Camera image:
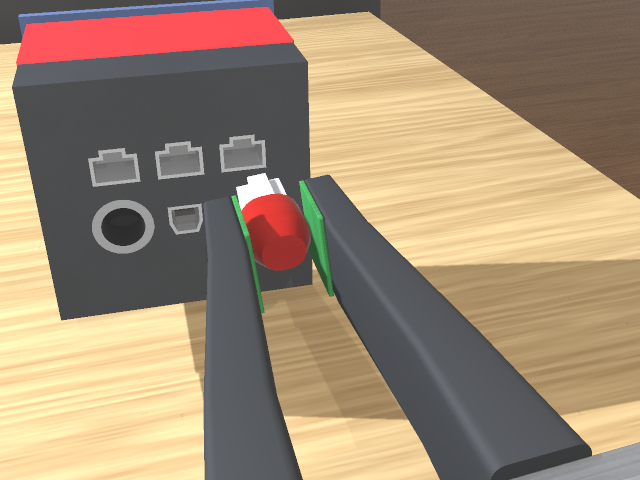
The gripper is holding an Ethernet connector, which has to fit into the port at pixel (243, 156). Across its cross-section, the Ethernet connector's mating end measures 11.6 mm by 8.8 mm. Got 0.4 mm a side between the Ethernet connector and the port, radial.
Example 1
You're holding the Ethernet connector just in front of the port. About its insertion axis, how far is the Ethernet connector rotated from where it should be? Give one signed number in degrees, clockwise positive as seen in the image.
-6.4°

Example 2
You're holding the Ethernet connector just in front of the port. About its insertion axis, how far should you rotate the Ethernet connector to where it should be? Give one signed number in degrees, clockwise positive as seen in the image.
+6.4°

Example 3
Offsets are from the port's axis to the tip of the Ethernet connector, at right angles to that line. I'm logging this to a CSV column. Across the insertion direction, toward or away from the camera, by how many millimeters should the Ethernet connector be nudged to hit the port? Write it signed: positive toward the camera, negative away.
-8

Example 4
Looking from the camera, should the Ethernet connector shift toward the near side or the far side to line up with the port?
Far side

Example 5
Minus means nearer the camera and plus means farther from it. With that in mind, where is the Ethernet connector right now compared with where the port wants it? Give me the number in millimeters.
-8 mm
